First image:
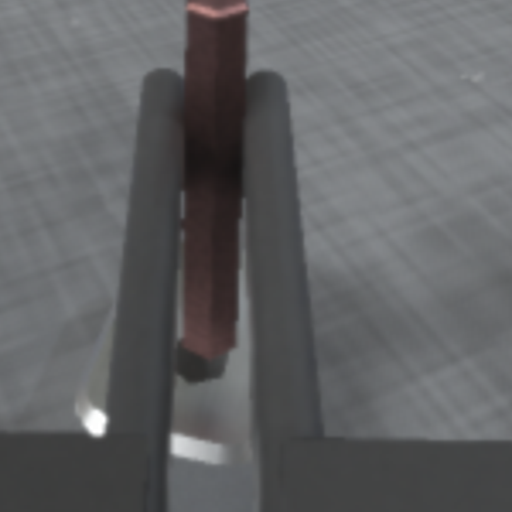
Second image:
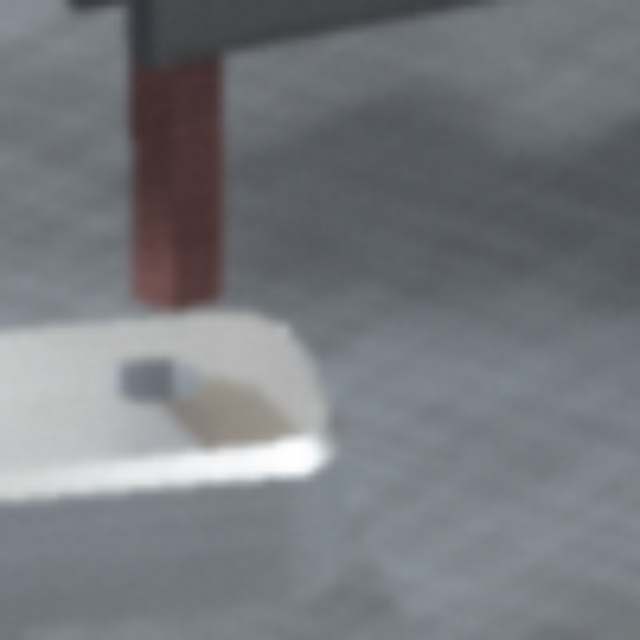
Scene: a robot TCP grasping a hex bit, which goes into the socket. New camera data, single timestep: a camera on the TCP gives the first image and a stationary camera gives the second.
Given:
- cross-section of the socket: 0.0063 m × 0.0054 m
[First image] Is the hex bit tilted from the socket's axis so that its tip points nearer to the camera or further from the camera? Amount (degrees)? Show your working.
Tip at (209, 337)
30 mm back along its center line: (215, 55)
If it were straight, that would be at (213, 55)
The difference has a component of 0.3 px further from the camera
At about 6.67 px/mm, that's 0.3 / 6.67 = 0.0 mm
Its tail end leans asin(0.0 / 30) = 0° that way
Final answer: 0 deg
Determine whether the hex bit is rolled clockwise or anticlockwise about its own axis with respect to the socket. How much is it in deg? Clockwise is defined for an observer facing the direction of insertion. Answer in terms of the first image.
anticlockwise, 14 deg
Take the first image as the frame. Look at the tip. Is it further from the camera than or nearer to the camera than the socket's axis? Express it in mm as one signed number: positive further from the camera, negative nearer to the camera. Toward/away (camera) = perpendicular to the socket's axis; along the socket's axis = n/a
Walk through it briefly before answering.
The first image: tip at (209, 337), socket at (198, 358)
The second image: tip at (178, 294), socket at (155, 380)
Let g be the gap along the axis, d the offset away from the first image's camera, and s the offset to the right in the first image
s ≈ 1.0 mm
In the first image it looks 1.7 mm out along the axis: 0.69 g + 0.73 d = 1.7
In the second image it looks 4.8 mm out along the axis: 0.89 g - 0.19 d + 0.41 s = 4.8
Solving: g = 4.5 mm, d = -1.9 mm
Final answer: -1.9
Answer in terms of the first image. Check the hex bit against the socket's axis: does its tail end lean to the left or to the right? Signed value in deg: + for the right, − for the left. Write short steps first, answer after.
Tip at (209, 337)
30 mm back along its center line: (215, 55)
If it were straight, that would be at (213, 55)
The difference has a component of 2.7 px to the right
At about 12.18 px/mm, that's 2.7 / 12.18 = 0.2 mm
Its tail end leans asin(0.2 / 30) = 0° that way
Final answer: 0
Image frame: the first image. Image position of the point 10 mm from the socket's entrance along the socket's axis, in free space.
(199, 274)
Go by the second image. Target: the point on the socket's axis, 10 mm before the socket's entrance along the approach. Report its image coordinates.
(154, 220)
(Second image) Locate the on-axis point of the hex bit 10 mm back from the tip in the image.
(176, 132)
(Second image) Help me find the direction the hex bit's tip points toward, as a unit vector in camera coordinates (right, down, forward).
[0.05, 0.91, 0.41]
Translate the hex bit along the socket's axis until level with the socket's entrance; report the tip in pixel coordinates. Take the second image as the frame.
(179, 366)
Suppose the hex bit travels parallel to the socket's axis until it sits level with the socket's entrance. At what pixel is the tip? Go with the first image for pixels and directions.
(209, 374)
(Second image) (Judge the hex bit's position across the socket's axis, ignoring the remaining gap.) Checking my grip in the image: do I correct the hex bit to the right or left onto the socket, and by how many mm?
Left, 1.3 mm
